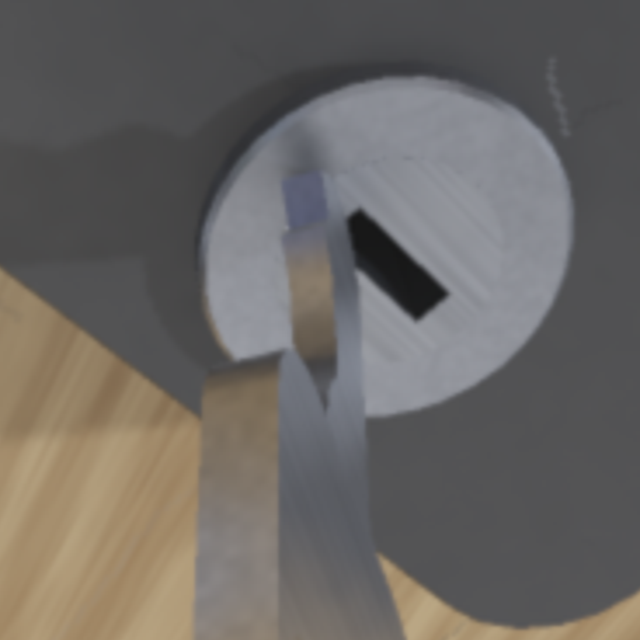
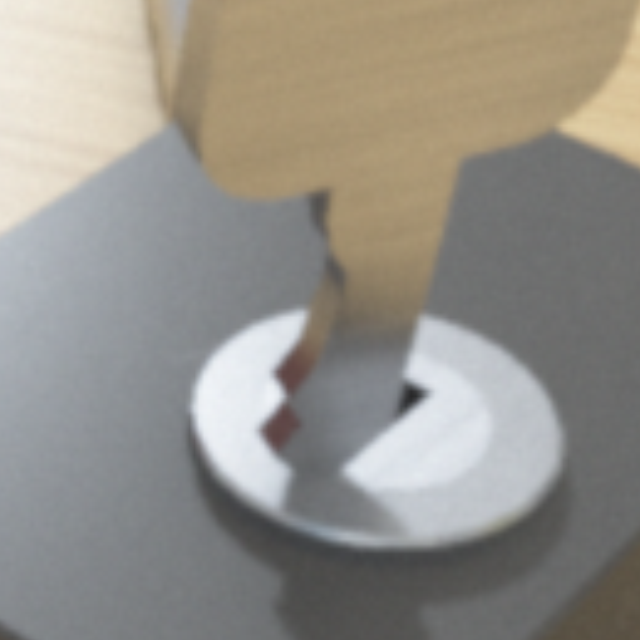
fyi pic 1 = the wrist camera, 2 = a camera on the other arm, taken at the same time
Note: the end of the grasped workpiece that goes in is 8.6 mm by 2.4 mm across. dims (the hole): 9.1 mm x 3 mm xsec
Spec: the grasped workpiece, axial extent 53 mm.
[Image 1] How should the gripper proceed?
Swing the grasped workpiece's tail end 8.7 deg to the right, pivoting on its tip. Twist it 25.5 deg anticlockwise, as seen from its tail end. Shift the grasped workpiece 3 mm to the right and 6 mm further from the camera. Then guide it straight in.
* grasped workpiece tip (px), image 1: (320, 203)
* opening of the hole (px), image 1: (389, 266)
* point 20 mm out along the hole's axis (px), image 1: (454, 475)
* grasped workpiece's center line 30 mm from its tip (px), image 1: (328, 572)
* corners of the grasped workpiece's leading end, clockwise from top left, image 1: (294, 190), (333, 179), (345, 216), (306, 226)
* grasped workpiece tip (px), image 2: (315, 461)
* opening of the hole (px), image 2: (376, 416)
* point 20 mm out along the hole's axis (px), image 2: (405, 154)
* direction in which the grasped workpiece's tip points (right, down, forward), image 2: [-0.10, 0.79, 0.60]
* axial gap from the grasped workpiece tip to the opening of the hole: 0 mm
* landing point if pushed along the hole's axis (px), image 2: (315, 466)
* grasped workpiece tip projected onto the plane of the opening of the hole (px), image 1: (319, 200)
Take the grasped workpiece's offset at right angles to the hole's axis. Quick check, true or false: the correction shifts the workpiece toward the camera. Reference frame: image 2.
False
